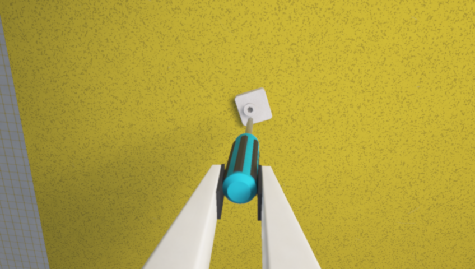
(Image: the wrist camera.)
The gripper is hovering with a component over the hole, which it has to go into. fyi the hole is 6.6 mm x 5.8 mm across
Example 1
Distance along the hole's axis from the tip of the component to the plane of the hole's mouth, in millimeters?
Hard to tell at this size: roughly 31 to 63 mm. A closer look would help.
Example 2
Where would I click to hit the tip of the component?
(250, 120)
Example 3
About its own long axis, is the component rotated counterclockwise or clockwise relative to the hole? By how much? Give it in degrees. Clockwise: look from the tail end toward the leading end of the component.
Can't tell exactly from this view: somewhere between 24.0 degrees clockwise and 21.0 degrees counterclockwise. I'd look again from closer, or from another side.
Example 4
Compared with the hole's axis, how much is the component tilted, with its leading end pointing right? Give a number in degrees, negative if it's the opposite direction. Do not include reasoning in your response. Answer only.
1.2
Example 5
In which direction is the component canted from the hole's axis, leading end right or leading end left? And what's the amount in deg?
right, 1.2 degrees
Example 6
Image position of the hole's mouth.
(249, 110)
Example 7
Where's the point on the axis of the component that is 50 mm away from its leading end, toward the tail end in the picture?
(247, 138)
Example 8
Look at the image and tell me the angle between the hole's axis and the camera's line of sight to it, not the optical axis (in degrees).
15.1 degrees
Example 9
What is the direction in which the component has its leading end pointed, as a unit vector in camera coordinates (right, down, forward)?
[0.09, -0.33, 0.94]
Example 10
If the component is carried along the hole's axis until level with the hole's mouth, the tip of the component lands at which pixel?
(251, 109)
